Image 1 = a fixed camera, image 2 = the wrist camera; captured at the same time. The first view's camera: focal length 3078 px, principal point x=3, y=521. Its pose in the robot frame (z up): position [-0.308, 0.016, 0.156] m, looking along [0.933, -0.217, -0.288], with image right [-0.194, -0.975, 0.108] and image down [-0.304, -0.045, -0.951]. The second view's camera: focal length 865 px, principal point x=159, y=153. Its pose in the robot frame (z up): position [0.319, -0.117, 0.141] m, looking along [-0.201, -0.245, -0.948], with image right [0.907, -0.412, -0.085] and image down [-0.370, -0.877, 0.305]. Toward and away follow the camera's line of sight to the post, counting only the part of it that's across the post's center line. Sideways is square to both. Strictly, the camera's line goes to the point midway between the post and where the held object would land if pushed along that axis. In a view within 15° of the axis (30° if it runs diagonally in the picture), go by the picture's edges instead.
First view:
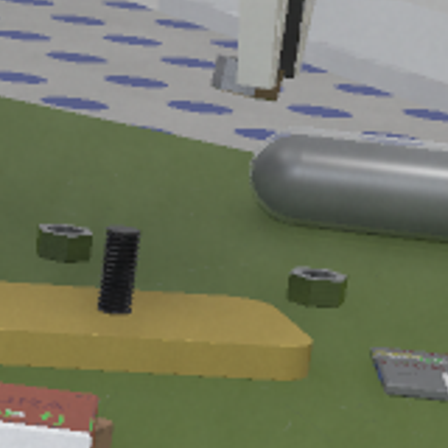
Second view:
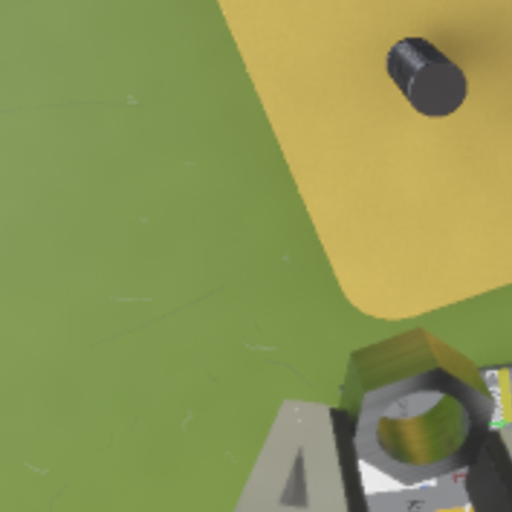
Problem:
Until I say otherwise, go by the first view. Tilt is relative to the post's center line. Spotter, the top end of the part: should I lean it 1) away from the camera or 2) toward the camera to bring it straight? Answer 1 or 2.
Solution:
2

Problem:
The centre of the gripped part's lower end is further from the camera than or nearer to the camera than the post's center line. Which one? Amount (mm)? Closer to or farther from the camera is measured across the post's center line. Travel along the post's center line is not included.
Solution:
12 mm nearer

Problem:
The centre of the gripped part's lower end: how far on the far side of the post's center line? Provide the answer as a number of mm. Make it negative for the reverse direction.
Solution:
-12

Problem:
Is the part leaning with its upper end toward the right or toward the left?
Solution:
Its upper end is leaning toward the right.

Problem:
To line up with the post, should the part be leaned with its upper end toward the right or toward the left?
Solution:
Its upper end should be leaned toward the left.

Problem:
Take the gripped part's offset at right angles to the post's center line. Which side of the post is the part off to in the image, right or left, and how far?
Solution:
Right, 22 mm

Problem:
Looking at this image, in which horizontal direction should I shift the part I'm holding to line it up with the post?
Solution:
To the left.
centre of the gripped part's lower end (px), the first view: x=243, y=93
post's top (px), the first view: x=123, y=229
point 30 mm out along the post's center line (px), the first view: x=140, y=92
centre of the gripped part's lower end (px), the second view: x=404, y=384
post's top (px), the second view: x=438, y=90
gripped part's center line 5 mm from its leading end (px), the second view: x=417, y=416
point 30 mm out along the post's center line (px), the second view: x=504, y=160
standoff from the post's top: 34 mm
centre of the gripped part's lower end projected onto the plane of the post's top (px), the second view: x=359, y=249
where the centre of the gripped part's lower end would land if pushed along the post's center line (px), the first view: x=222, y=252

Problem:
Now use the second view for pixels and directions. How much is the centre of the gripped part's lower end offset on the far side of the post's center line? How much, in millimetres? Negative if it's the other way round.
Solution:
16

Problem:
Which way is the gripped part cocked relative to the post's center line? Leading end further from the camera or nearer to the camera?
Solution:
nearer

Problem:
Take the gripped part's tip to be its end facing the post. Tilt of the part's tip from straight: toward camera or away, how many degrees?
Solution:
Toward, 7°
